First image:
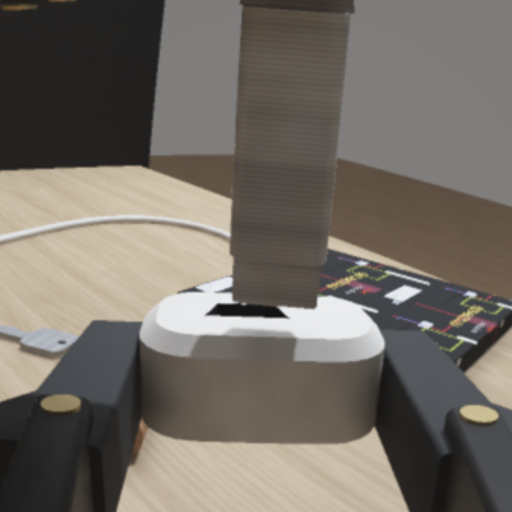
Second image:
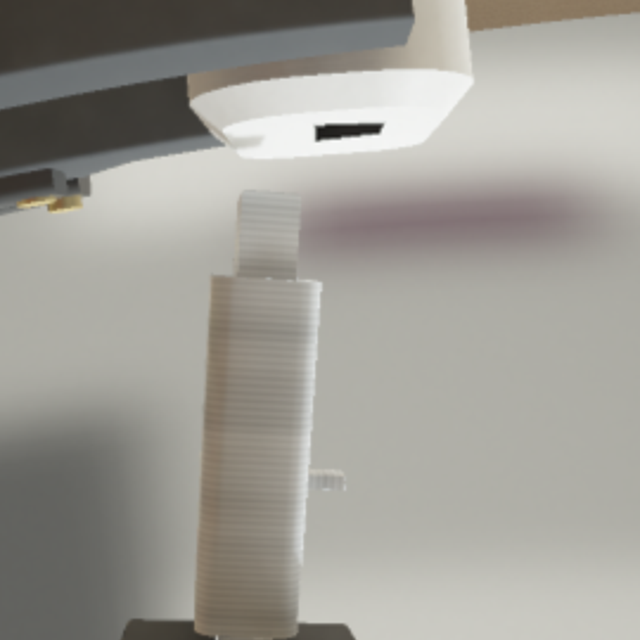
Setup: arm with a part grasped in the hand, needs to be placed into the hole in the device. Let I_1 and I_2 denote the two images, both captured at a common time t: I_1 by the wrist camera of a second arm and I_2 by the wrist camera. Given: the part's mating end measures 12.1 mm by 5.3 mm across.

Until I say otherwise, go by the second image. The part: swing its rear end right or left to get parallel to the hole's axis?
Right

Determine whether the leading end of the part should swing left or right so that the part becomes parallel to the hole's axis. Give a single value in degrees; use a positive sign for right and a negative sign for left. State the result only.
-9

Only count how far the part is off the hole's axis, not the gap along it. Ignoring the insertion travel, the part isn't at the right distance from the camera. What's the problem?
It's too far from the camera.

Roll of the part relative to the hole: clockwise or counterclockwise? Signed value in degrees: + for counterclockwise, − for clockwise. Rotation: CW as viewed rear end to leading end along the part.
-6

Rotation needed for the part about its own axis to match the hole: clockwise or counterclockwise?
Counterclockwise
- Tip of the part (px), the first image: [275, 297]
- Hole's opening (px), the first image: [246, 310]
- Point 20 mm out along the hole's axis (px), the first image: [253, 182]
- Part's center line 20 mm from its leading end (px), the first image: [285, 163]
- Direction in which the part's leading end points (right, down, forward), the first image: [-0.07, 0.89, 0.45]
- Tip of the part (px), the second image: [268, 194]
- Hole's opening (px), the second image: [348, 131]
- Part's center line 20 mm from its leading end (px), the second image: [255, 406]
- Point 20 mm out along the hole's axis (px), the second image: [367, 351]
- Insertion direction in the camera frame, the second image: [-0.09, -0.96, -0.26]
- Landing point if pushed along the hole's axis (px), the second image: [264, 143]
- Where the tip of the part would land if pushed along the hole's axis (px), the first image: [273, 329]
